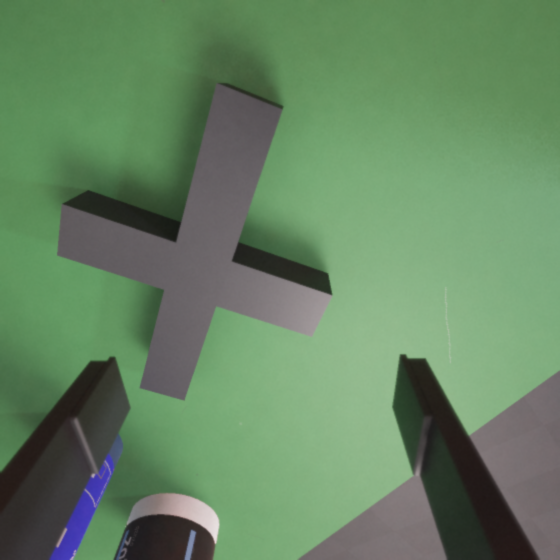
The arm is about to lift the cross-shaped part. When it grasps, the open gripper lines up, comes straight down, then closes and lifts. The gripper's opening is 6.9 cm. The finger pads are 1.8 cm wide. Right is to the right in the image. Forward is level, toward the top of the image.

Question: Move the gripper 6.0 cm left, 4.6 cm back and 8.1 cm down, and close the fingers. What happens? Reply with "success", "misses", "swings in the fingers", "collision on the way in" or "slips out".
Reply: success
